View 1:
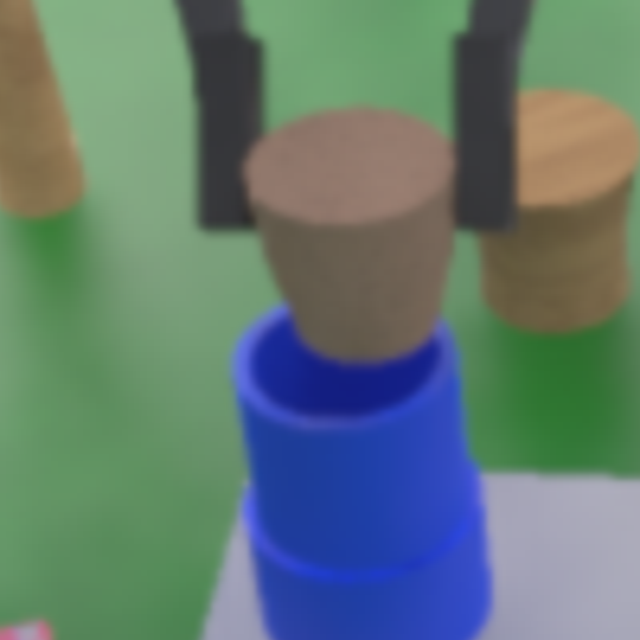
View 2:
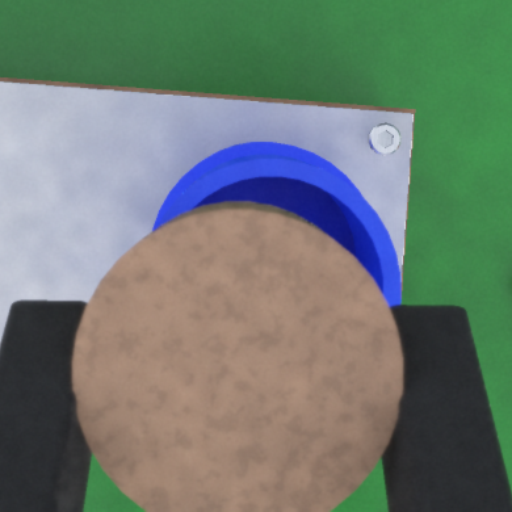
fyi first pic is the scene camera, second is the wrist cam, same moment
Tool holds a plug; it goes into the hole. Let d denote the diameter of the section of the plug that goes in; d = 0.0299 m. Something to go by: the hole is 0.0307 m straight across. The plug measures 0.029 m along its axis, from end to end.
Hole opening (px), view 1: (344, 357)
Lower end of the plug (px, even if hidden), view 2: (238, 304)
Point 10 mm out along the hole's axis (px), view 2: (273, 302)
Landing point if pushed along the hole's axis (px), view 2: (238, 294)
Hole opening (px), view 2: (271, 288)
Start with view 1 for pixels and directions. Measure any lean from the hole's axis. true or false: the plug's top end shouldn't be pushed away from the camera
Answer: true
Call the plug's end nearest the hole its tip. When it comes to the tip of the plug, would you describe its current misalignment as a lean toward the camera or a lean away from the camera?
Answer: Toward
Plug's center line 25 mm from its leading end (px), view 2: (237, 361)
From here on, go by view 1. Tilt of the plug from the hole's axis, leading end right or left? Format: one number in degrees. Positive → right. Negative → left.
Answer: 0
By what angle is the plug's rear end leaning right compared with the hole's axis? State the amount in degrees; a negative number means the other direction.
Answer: 0
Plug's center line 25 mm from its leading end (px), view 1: (352, 187)
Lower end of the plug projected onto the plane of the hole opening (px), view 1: (372, 354)
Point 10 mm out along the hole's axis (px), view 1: (338, 308)
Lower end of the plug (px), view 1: (368, 318)
